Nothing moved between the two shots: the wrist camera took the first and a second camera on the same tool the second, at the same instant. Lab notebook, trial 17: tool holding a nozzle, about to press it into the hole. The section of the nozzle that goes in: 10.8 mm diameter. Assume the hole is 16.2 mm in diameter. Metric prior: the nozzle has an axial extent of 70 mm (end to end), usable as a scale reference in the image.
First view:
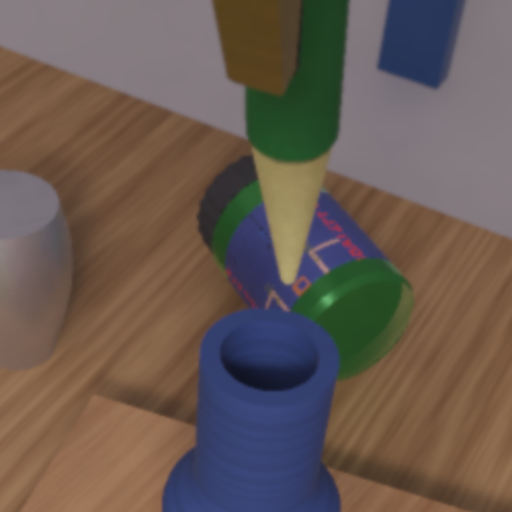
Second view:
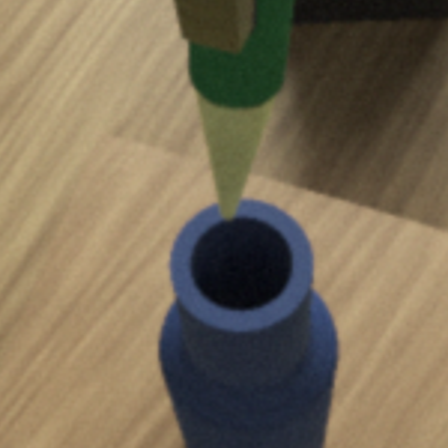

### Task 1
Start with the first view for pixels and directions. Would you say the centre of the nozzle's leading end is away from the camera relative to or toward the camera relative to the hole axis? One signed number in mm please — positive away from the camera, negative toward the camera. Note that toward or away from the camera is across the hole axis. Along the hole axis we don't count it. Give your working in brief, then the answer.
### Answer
The first view: lower end at (288, 278), hole at (269, 355)
The second view: lower end at (227, 213), hole at (241, 263)
Let g be the gap along the axis, d the offset away from the first view's camera, and s the offset to the right in the first view
s ≈ 1.4 mm
In the first view it looks 11.7 mm out along the axis: 0.72 g + 0.7 d = 11.7
In the second view it looks 7.3 mm out along the axis: 0.4 g - 0.9 d + 0.15 s = 7.3
Solving: g = 16.7 mm, d = -0.5 mm
So: -0.5
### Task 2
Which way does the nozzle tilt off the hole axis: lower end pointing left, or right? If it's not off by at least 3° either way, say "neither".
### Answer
Right
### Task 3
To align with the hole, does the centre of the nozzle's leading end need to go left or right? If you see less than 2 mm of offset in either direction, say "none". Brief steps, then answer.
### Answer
Lower end at (288, 278), hole at (269, 355)
Gap along the axis ≈ 16.8 mm
Pushed straight in, it lands at (278, 357)
Its miss has a component of 8.7 px right
Scale that way ≈ 6.17 px/mm
Offset = 8.7 / 6.17 = 1.4 mm
So: none
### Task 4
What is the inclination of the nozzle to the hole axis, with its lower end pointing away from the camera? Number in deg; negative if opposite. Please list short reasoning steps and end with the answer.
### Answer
Lower end at (288, 278)
30 mm back along its center line: (292, 123)
If it were straight, that would be at (311, 97)
The difference has a component of 23.9 px toward the camera
At about 4.32 px/mm, that's 23.9 / 4.32 = 5.5 mm
Its tail end leans asin(5.5 / 30) = 11° that way, so its lower end points away from the camera
So: 11
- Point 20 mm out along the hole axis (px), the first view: (281, 258)
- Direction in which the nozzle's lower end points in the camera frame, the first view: [0.02, 0.51, 0.86]
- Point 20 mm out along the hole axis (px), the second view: (236, 206)
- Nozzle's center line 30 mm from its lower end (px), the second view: (237, 67)
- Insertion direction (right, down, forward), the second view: [0.07, 0.27, 0.96]
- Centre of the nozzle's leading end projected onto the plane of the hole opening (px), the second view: (232, 260)
